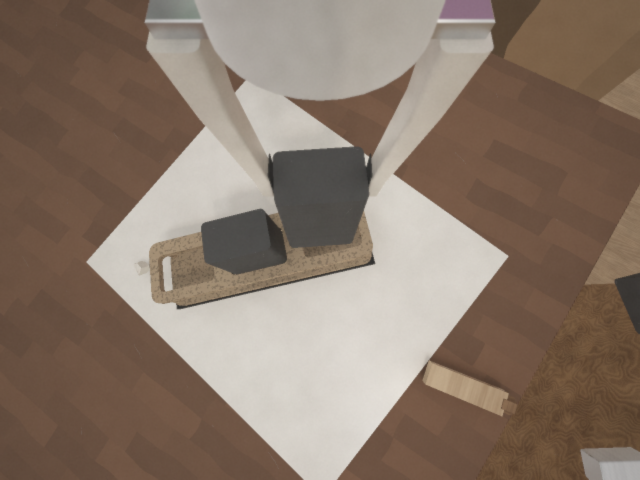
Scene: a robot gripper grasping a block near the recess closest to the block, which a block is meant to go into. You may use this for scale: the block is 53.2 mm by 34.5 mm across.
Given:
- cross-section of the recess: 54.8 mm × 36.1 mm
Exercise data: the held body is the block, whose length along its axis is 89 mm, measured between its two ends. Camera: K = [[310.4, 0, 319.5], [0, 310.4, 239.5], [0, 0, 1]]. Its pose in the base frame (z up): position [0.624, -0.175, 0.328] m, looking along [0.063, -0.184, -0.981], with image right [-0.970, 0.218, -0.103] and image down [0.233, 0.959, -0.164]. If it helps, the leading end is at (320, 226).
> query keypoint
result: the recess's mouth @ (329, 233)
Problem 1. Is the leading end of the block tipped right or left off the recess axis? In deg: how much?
left, 7 deg
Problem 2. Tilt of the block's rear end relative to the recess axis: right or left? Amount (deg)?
right, 7 deg
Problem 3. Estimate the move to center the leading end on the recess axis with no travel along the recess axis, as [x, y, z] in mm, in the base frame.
[-5.6, -0.4, 0.0]
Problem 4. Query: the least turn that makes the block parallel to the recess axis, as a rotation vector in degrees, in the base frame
[0, 7, 1]
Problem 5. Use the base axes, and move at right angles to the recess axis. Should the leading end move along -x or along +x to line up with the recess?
-x
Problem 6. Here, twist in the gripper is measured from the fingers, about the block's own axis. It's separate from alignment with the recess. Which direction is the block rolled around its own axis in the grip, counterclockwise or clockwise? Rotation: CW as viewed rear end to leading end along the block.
counterclockwise
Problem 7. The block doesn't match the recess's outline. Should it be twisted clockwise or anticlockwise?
anticlockwise
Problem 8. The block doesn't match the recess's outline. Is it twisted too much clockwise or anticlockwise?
clockwise
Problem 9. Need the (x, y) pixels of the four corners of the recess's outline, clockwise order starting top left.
(297, 222), (353, 208), (363, 244), (304, 258)
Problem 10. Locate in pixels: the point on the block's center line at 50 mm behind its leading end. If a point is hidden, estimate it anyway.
(320, 202)
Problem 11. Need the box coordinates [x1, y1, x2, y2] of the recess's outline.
[297, 208, 363, 258]
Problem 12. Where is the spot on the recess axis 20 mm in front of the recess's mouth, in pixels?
(327, 226)
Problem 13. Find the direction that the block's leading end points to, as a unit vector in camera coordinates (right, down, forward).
[0.00, 0.28, 0.96]
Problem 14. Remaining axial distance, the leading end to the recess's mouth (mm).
Can't tell exactly from this far: about 9 to 38 mm. A closer look would settle it.
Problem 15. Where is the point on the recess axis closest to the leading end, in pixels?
(326, 224)
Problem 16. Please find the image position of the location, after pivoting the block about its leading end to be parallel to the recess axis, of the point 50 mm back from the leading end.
(311, 204)
